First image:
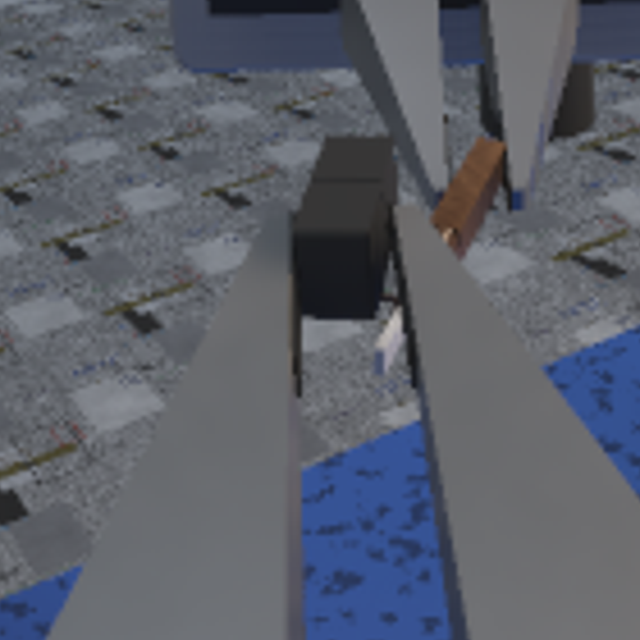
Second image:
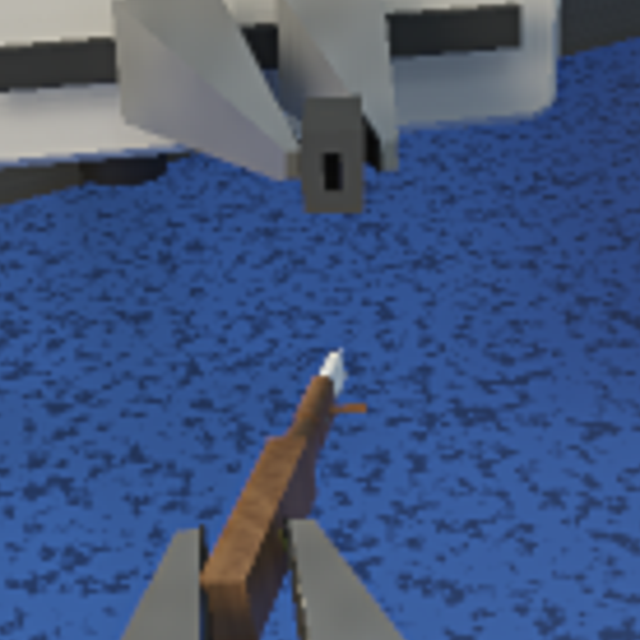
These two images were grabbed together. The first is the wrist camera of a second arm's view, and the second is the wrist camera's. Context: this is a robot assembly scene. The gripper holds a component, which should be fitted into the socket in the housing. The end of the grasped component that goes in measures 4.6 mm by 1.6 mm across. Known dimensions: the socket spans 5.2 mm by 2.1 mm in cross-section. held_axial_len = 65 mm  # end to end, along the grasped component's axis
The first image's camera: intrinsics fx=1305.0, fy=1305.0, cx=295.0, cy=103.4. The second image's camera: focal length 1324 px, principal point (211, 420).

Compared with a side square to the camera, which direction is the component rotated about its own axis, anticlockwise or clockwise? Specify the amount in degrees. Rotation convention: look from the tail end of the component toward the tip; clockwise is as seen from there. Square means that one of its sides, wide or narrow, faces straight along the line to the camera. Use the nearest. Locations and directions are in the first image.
Unclear from this view: somewhere between 35.0° clockwise and 0.0°. I'd look again from closer, or from another side.
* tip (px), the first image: (378, 362)
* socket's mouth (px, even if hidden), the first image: (363, 175)
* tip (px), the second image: (338, 364)
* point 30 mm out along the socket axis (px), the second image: (330, 235)

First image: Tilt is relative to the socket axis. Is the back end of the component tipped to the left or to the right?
right

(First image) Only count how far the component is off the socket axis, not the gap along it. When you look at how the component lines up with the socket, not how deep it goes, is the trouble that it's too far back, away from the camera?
Yes
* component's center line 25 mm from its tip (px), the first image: (428, 272)

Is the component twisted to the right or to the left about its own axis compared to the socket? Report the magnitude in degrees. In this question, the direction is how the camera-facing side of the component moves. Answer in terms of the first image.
Unclear from this view: somewhere between 0.0° and 35.0° right. I'd look again from closer, or from another side.
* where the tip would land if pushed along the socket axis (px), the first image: (378, 364)
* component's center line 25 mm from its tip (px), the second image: (304, 441)
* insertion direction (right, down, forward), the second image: [0.09, -0.43, 0.90]
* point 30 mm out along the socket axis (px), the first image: (392, 79)

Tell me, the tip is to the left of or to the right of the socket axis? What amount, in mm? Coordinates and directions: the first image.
8.0 mm right

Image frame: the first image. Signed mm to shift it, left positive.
8.0 mm

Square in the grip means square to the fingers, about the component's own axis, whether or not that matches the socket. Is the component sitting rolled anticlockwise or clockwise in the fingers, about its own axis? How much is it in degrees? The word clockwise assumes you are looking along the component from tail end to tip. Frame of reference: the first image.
Can't tell exactly from this view: probably between 1.0° anticlockwise and 36.0° anticlockwise. I'd look again from closer, or from another side.
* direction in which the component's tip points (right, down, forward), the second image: [0.27, -0.45, 0.85]
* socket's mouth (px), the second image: (332, 172)
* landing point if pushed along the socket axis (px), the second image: (338, 363)

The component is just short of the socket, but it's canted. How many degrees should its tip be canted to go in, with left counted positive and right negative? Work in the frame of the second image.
+10.1°

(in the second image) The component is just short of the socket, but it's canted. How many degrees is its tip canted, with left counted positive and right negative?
-10.1°
